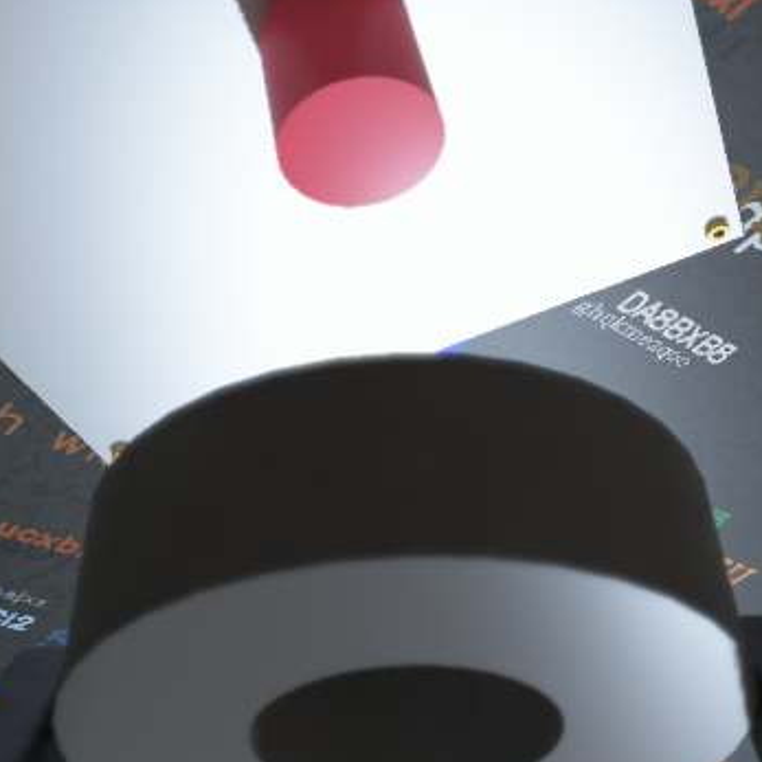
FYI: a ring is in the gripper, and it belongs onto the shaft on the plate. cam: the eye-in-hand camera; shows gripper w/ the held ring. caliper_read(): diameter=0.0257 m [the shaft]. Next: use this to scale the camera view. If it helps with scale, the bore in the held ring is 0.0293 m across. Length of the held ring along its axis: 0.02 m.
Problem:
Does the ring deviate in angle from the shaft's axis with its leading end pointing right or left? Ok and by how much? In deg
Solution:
8 deg right

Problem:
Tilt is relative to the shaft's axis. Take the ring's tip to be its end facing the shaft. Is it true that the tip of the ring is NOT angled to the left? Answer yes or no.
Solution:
yes

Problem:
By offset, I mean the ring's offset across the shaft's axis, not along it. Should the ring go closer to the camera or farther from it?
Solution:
Farther

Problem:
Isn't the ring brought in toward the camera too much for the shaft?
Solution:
Yes

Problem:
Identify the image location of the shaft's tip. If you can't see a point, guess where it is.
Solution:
(361,145)

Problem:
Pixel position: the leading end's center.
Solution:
(398,543)

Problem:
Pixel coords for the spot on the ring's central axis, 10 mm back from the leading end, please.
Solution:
(402,635)

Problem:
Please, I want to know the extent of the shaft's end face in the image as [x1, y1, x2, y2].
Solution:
[275, 77, 446, 207]

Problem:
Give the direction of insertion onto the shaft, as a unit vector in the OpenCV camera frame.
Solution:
[-0.17, -0.67, 0.73]

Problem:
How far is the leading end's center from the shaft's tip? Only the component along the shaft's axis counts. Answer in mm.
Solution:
67.2 mm

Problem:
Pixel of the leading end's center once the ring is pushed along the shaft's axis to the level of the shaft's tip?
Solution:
(314,131)
